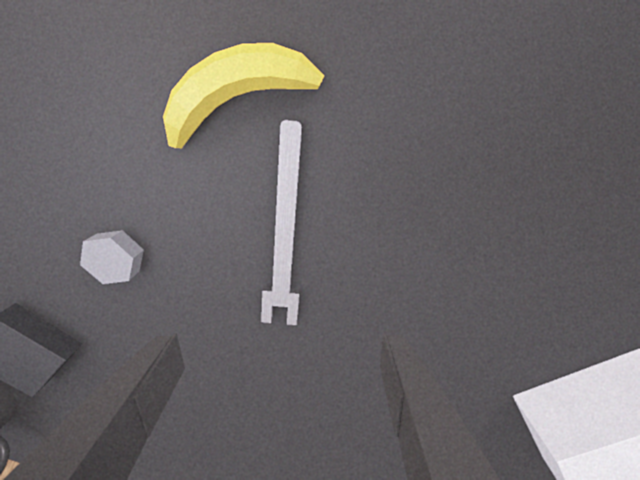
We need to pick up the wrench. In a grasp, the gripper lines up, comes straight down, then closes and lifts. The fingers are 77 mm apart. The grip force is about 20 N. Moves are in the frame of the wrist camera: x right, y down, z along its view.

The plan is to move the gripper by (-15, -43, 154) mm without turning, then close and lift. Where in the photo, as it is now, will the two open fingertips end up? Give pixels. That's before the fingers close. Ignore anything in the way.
(241, 240) and (329, 239)

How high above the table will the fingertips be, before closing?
5 mm

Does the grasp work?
Yes.

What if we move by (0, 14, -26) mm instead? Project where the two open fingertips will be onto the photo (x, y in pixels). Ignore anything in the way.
(142, 430) and (398, 429)

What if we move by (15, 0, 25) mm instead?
(236, 331) and (402, 331)

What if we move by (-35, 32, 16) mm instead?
(116, 412) and (293, 411)

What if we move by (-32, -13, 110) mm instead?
(203, 280) and (308, 280)

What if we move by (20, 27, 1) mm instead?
(234, 418) and (433, 418)

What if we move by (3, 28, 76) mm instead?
(239, 353) and (361, 353)

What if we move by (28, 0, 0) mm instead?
(253, 351) and (454, 350)
